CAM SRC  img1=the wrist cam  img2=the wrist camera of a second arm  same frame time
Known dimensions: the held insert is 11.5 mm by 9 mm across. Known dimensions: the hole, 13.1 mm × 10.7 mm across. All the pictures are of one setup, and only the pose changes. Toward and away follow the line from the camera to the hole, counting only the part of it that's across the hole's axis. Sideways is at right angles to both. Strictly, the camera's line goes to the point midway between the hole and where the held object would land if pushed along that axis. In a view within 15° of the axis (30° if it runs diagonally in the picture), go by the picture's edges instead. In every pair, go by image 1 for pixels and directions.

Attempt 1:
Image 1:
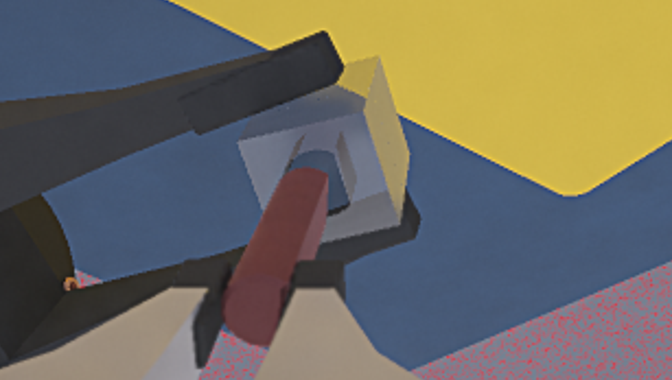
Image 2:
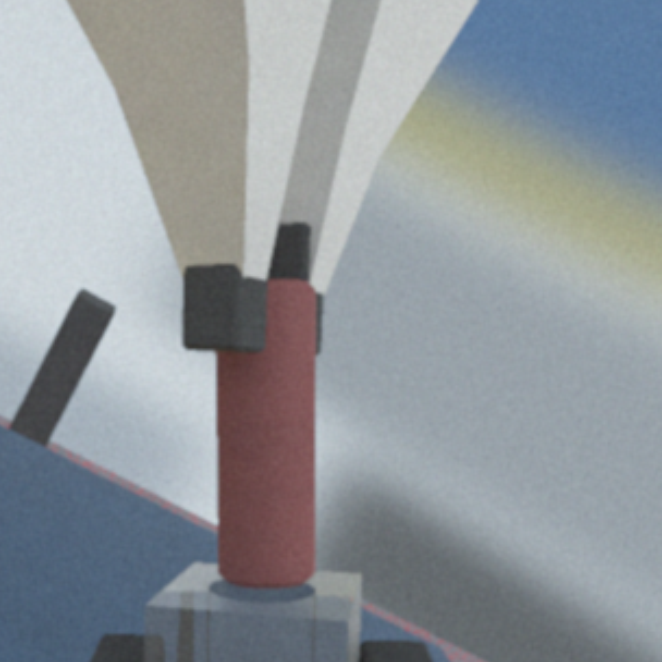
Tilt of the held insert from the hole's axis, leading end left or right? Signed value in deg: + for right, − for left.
+1
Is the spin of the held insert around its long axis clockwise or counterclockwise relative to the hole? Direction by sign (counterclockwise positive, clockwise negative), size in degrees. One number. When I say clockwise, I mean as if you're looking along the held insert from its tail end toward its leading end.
-20
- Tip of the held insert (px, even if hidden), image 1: (309, 195)
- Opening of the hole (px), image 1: (319, 184)
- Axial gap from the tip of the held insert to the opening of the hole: 2 mm

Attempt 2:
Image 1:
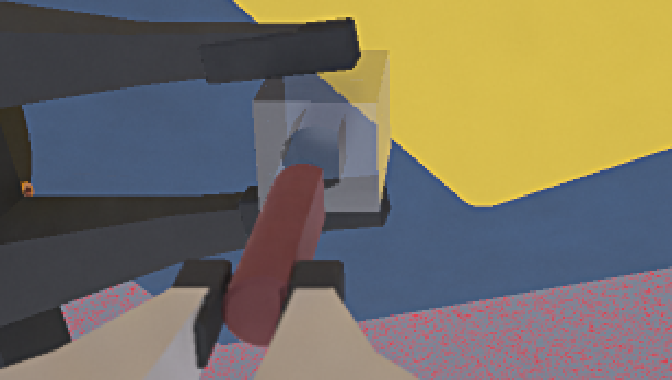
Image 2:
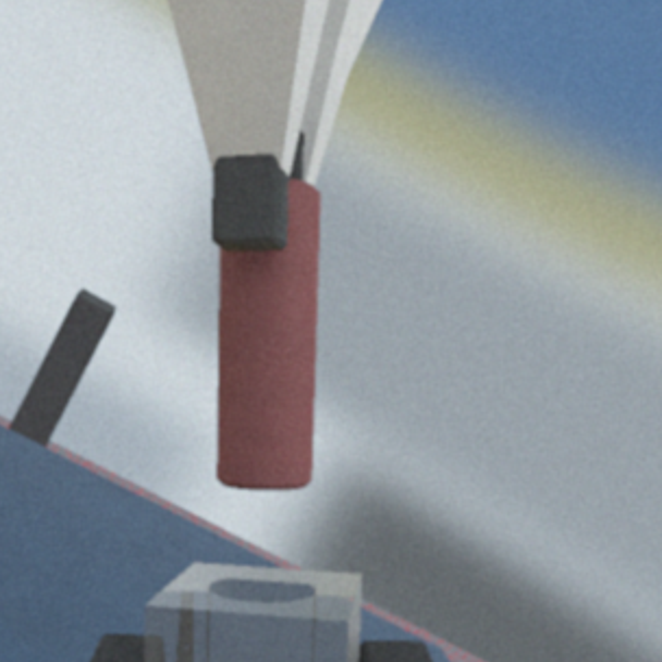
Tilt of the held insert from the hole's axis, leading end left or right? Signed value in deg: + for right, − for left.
0
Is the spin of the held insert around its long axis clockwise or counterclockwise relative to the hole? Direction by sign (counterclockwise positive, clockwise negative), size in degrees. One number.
0
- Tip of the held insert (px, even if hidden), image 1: (305, 191)
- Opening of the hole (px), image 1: (317, 157)
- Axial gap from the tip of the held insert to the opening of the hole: 13 mm

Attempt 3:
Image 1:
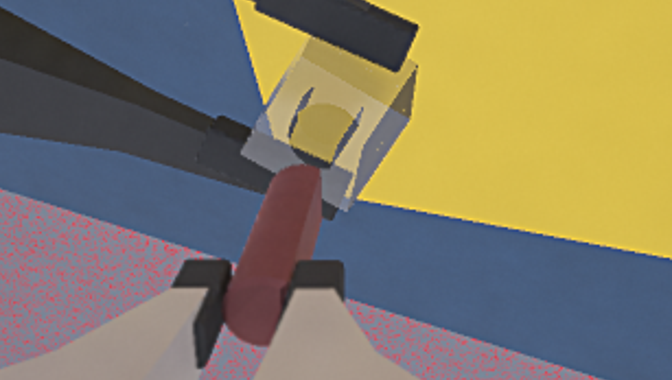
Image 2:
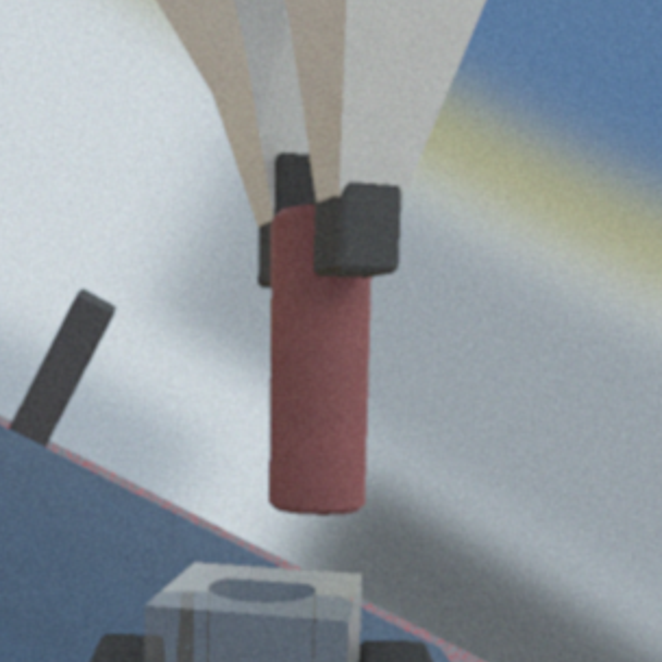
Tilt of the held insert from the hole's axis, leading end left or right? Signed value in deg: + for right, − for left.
-1
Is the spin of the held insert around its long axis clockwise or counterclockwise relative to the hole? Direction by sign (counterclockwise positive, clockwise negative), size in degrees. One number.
+31
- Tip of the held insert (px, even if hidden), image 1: (303, 192)
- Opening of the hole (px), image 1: (324, 136)
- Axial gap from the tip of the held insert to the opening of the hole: 10 mm

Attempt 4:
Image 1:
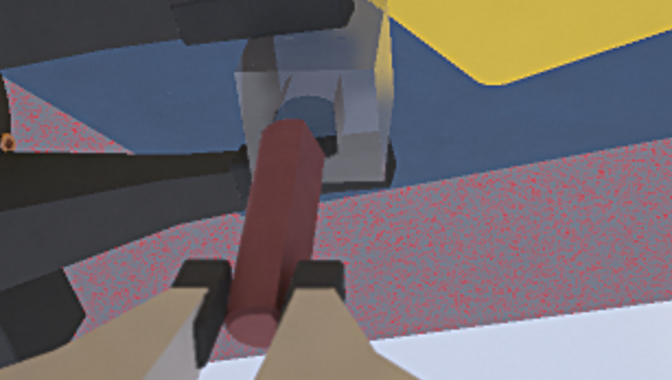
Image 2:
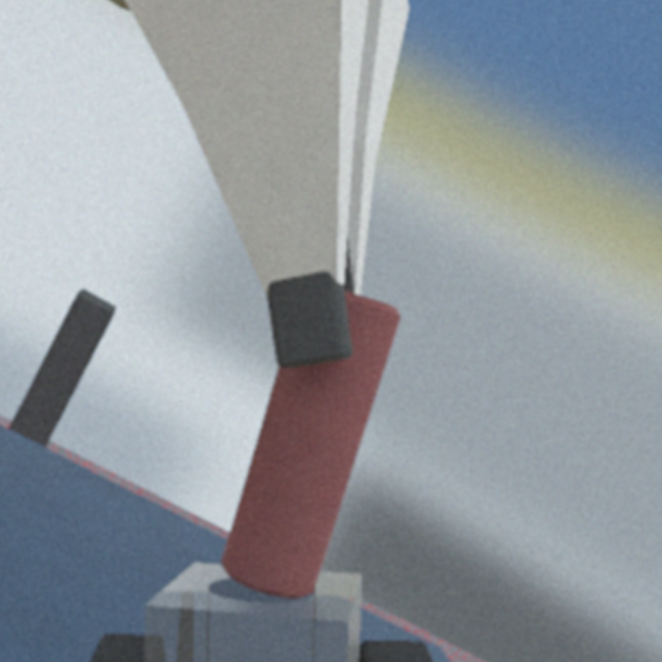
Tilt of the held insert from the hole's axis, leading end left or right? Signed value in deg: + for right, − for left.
-5
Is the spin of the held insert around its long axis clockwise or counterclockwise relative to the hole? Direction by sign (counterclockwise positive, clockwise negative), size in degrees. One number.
+14
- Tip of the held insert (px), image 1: (296, 137)
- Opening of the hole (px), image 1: (311, 128)
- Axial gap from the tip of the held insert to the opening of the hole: 1 mm

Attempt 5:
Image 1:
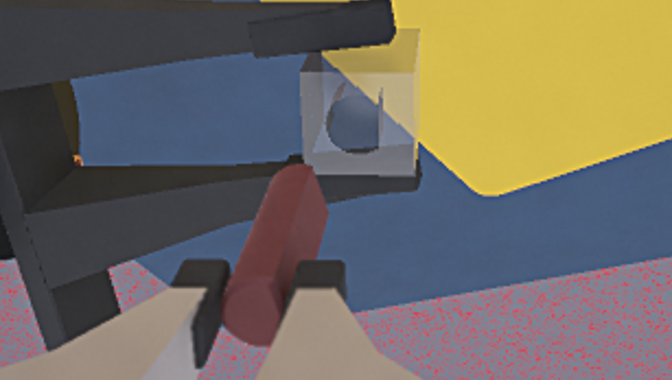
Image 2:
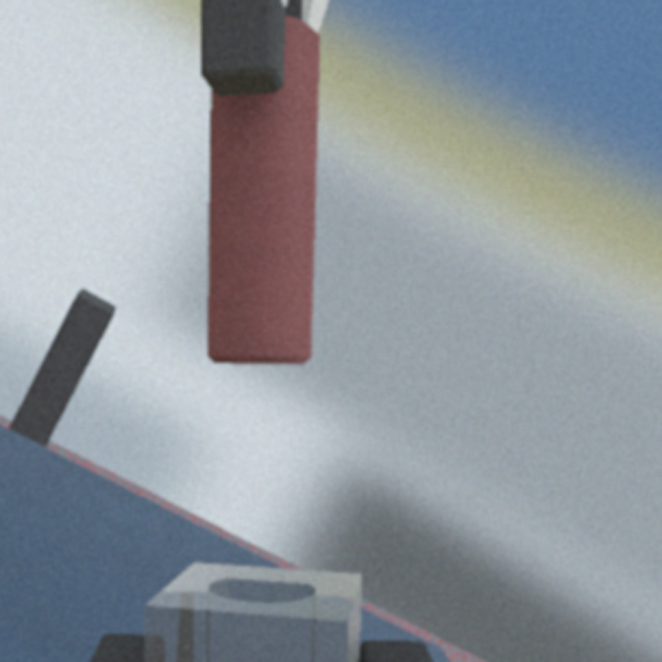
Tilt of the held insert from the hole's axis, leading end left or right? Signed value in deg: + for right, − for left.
0
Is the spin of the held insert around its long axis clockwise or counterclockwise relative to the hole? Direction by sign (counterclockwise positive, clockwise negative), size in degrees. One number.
+16
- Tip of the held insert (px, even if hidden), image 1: (303, 191)
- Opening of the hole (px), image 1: (358, 124)
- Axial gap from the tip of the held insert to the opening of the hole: 27 mm
